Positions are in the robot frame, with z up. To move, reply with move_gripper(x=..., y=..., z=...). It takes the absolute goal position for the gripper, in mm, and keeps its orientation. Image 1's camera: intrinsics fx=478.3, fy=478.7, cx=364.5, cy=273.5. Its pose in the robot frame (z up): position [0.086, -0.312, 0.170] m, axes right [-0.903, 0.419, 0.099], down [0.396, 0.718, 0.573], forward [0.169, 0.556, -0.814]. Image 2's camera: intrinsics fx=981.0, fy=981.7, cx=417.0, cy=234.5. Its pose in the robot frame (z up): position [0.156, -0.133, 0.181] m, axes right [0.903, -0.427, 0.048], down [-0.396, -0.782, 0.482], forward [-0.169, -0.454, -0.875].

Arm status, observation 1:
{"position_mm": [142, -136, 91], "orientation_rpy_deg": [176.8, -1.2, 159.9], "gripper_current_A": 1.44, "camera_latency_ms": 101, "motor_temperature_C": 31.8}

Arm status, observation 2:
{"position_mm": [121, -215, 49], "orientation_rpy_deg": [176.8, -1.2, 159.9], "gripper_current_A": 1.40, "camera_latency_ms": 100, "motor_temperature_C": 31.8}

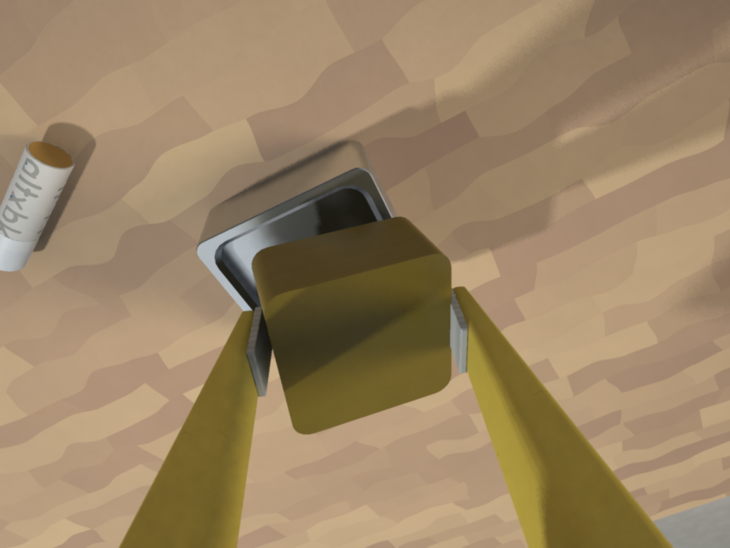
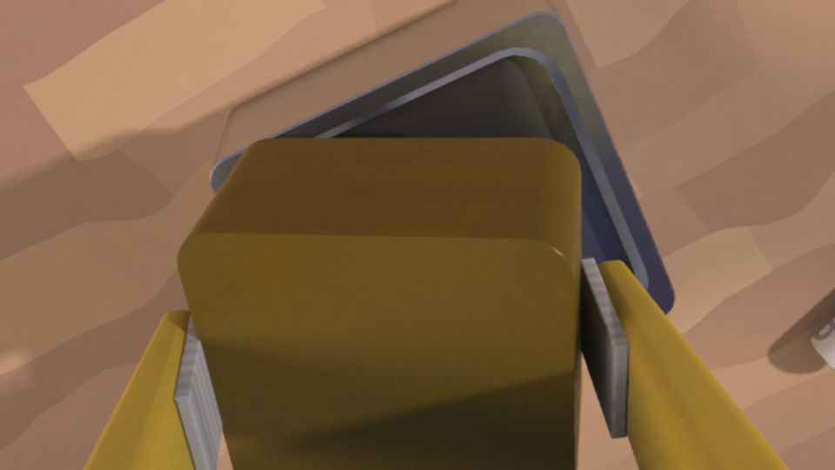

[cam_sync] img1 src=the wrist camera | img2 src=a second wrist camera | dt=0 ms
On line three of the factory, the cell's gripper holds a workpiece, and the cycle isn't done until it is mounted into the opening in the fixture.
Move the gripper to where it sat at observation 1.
move_gripper(x=142, y=-136, z=91)

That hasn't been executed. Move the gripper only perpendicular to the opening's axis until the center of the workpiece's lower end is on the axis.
move_gripper(x=127, y=-219, z=49)
